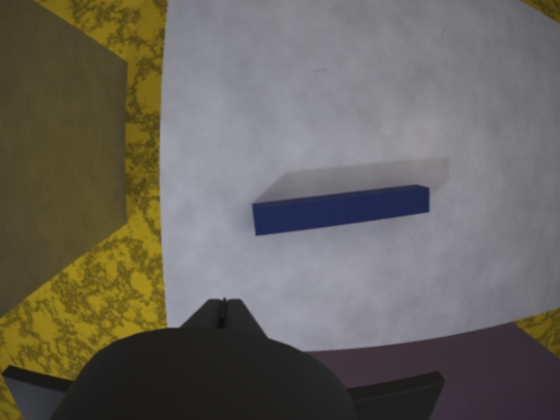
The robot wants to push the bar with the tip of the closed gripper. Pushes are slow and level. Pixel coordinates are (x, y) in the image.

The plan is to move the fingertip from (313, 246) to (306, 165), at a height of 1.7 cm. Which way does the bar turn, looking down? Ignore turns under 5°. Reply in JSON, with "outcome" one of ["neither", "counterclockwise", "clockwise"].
{"outcome": "clockwise"}
